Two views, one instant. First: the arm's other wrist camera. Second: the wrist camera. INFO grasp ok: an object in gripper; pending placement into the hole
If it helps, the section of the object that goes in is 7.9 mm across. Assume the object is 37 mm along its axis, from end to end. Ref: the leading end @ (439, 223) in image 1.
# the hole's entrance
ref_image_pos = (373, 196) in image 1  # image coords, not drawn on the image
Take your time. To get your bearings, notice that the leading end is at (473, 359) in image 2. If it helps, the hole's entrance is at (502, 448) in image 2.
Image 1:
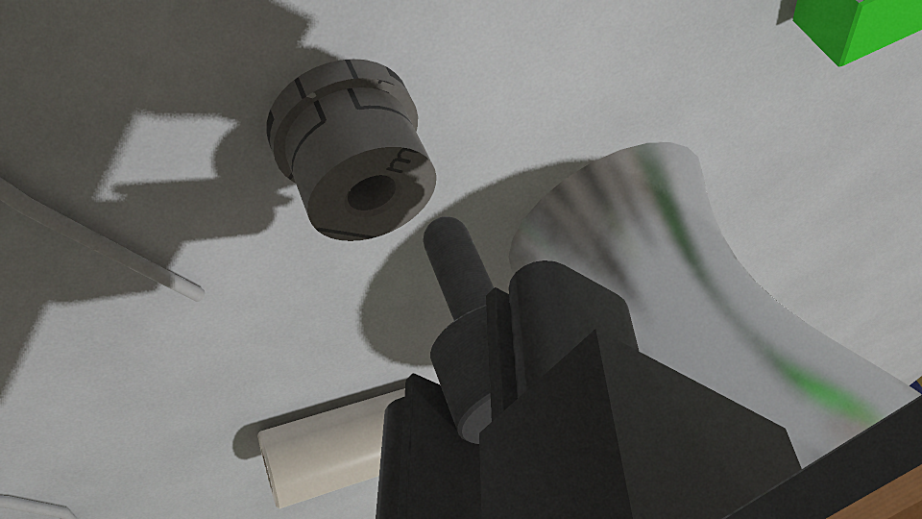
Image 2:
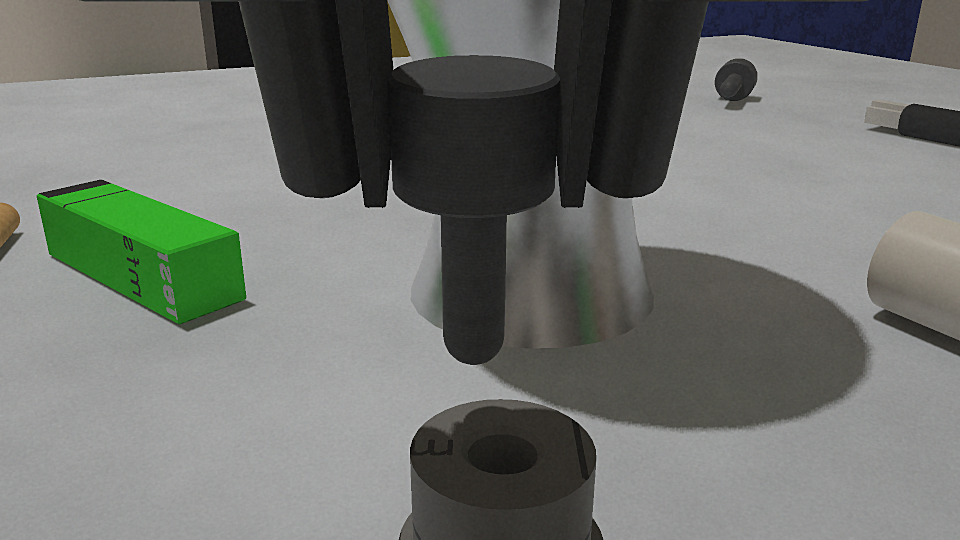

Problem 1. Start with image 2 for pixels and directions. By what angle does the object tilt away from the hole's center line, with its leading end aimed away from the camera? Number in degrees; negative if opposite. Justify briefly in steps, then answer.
If it were straight, the object would be seen about 61° from end-on
It's seen about 57° from end-on
Its back end leans 61 - 57 = 4° toward the camera, so its leading end points away from the camera
So: +4
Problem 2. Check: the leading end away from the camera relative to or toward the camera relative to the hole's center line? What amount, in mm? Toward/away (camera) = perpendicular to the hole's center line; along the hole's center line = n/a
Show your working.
Image 2: leading end at (473, 359), hole at (502, 448)
Image 1: leading end at (439, 223), hole at (373, 196)
Let g be the gap along the axis, d the offset away from image 2's camera, and s the offset to the right in image 2
s ≈ -3.8 mm
In image 2 it looks 11.3 mm out along the axis: 0.82 g + 0.58 d + 0.01 s = 11.3
In image 1 it looks 8.5 mm across the axis (right is positive): 0.66 d - 0.75 s = 8.5
Solving: g = 7.8 mm, d = 8.6 mm
So: 8.6 mm away
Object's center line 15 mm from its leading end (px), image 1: (468, 291)
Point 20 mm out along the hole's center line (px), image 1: (413, 288)
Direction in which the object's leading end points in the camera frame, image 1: [-0.33, -0.76, 0.56]
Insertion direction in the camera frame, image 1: [-0.37, -0.77, 0.52]
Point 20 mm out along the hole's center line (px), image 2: (505, 303)
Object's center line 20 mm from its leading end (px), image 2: (473, 218)
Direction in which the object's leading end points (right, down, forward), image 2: [0.00, 0.89, 0.45]
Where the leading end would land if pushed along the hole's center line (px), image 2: (473, 410)
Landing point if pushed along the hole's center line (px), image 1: (423, 190)
